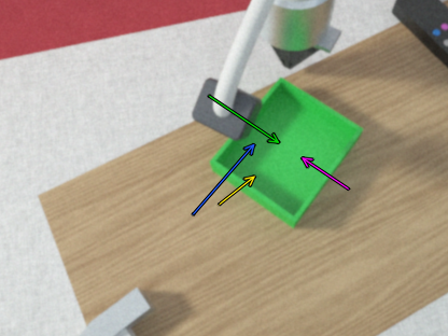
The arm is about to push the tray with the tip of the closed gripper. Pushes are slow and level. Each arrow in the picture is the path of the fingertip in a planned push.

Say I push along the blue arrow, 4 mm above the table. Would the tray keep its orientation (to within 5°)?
No.
